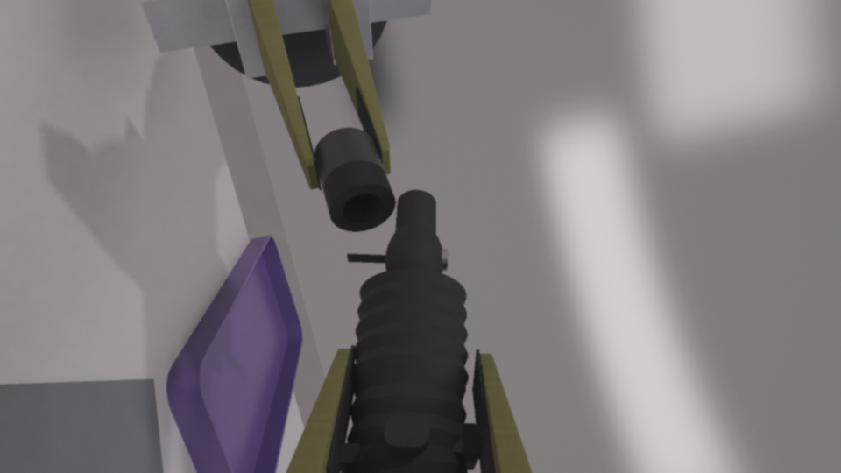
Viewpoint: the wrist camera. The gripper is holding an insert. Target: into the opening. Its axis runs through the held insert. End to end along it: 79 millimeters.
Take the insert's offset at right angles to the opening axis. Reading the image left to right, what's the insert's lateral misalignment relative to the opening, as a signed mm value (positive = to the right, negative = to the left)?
+14.7 mm

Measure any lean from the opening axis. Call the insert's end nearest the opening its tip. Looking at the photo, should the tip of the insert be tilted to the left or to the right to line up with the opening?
To the left.

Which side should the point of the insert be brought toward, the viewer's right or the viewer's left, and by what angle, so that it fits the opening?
The viewer's left, 19°

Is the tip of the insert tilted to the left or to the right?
The tip is tilted to the right.
